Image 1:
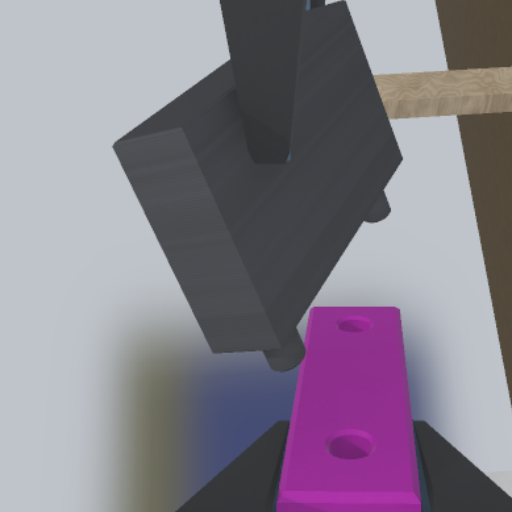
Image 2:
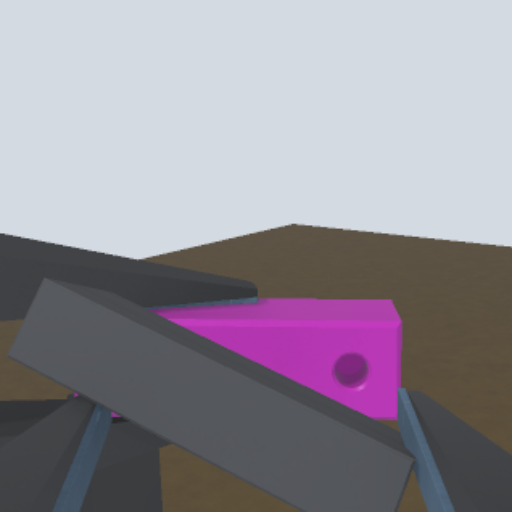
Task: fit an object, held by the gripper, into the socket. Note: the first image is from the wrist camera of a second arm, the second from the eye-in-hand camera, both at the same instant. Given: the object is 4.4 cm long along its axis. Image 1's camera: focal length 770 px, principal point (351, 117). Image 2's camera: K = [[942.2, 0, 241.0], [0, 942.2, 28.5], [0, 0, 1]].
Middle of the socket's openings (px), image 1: (352, 374)
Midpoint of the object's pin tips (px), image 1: (339, 279)
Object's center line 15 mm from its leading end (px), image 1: (310, 209)
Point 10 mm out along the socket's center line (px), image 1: (352, 324)
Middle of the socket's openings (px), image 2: (243, 370)
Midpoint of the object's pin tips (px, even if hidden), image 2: (249, 394)
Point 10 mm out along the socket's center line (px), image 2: (243, 389)
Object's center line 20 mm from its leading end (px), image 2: (230, 398)
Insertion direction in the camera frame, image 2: [0.02, -0.01, 1.00]
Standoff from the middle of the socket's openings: 18 mm
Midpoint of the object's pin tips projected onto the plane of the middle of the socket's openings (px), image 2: (249, 359)
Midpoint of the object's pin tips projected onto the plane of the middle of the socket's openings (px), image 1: (339, 371)

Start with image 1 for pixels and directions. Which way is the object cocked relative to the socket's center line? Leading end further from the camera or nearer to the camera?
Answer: Further

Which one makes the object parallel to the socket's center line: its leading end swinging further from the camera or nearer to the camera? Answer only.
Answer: Nearer

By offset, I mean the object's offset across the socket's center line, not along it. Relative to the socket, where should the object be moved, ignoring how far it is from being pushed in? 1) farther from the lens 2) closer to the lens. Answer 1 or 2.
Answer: 2

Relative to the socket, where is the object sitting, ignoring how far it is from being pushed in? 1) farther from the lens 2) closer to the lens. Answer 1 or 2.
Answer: 1

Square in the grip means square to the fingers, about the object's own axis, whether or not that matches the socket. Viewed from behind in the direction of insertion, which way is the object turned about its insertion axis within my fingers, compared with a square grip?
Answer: Clockwise

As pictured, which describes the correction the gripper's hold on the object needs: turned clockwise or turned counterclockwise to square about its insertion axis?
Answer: It needs to be turned counterclockwise.

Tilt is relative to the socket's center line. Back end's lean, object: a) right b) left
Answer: b

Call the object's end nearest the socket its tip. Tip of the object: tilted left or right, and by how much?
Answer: Right by 20°

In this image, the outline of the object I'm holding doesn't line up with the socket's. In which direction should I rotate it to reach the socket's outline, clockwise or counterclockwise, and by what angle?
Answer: Counterclockwise, 22°.

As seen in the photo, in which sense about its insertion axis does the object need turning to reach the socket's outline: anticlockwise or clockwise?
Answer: anticlockwise
